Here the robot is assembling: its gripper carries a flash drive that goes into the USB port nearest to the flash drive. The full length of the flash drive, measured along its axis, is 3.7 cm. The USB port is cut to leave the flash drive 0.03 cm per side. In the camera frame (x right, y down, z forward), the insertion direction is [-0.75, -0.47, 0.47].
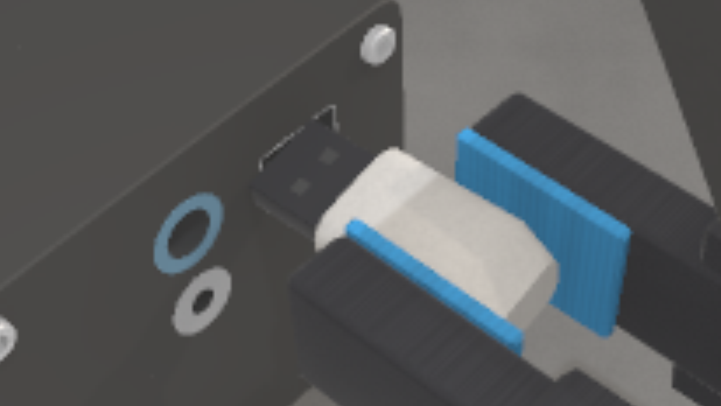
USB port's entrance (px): [299, 146]
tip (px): [283, 160]
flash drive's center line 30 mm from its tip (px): [479, 280]
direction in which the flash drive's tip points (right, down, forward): [-0.77, -0.45, 0.45]
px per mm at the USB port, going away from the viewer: 4.2
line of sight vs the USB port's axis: 58°
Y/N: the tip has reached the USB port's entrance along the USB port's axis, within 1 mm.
yes
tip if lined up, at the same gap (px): [301, 148]
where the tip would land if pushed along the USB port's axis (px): [281, 159]
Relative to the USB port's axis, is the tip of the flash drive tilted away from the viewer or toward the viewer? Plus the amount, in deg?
toward, 1°
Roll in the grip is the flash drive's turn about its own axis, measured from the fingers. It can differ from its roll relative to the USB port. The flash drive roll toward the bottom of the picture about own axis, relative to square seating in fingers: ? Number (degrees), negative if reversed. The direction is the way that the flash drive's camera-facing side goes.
10
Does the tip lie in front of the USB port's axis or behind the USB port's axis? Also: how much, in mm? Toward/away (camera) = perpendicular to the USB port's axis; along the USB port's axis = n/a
in front, 1.9 mm
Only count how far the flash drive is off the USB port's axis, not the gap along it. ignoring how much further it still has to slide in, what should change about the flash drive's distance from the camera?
make it farther
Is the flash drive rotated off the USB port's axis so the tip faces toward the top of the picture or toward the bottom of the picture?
down
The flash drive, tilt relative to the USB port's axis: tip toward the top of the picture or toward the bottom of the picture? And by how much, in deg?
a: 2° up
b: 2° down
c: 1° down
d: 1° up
b
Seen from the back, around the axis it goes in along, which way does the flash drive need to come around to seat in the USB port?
Clockwise
